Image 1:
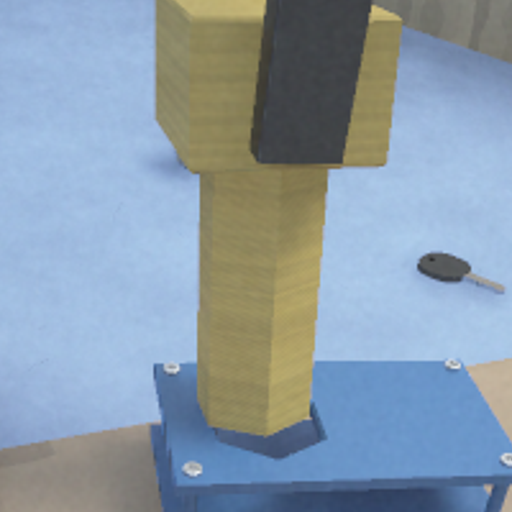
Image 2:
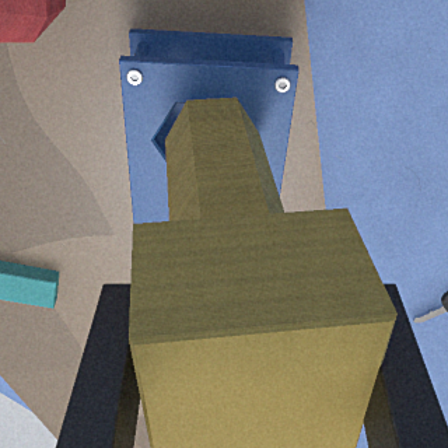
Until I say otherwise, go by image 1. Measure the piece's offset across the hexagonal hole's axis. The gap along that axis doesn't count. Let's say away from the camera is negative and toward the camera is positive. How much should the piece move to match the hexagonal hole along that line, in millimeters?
+3.3 mm
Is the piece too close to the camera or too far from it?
Too far
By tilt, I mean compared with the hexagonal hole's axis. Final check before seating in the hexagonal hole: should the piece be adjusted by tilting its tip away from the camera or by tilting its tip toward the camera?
It should be adjusted by tilting its tip 6° away from the camera.
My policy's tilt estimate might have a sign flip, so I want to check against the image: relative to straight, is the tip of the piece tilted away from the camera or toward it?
The tip is tilted toward the camera.
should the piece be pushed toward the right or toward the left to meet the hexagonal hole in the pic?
toward the right
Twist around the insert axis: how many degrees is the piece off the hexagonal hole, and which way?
3°, counterclockwise
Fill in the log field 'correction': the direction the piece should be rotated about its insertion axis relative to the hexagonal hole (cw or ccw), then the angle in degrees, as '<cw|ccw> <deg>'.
cw 3
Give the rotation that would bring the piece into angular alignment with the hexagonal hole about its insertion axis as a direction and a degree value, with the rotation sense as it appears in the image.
clockwise 3 deg
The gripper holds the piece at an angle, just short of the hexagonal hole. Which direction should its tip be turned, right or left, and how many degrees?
Left, 4 degrees
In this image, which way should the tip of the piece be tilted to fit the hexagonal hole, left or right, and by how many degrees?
Left, 4 degrees
